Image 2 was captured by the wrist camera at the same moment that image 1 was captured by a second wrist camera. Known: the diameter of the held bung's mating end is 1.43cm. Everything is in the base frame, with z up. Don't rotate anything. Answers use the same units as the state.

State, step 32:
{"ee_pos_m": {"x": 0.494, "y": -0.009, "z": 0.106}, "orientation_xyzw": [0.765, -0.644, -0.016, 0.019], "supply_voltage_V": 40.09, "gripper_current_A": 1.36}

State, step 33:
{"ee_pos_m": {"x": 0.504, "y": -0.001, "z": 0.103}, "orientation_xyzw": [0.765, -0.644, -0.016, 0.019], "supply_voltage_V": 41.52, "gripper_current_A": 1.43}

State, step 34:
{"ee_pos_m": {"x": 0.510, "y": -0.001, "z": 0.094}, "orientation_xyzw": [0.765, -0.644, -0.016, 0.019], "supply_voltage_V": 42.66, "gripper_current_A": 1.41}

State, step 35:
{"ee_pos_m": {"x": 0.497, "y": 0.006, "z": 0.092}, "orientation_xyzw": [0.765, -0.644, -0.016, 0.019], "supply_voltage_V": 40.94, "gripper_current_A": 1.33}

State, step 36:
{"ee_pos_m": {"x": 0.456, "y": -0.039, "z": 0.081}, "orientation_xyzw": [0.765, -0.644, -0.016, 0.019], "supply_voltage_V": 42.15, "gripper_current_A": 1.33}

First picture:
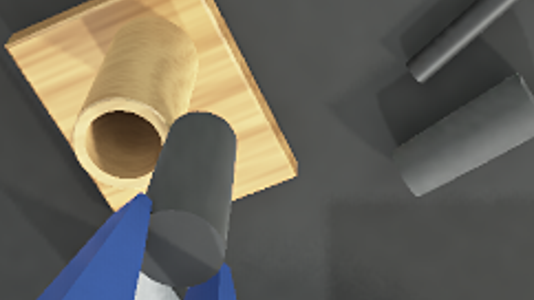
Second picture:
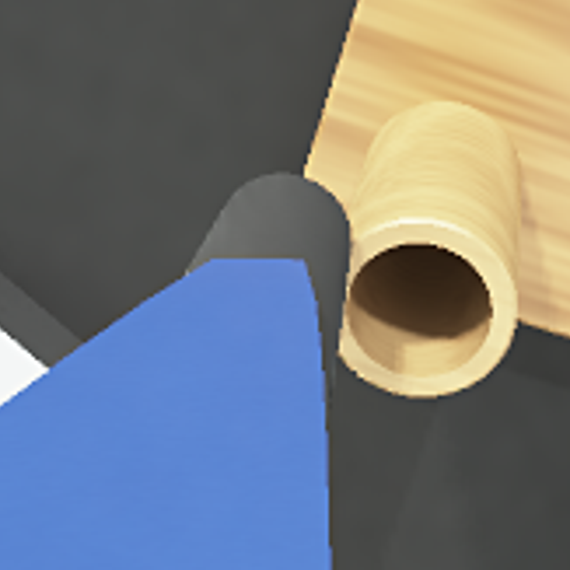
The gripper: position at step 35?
{"x": 0.497, "y": 0.006, "z": 0.092}
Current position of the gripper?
{"x": 0.456, "y": -0.039, "z": 0.081}
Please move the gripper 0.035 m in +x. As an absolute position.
{"x": 0.491, "y": -0.039, "z": 0.081}
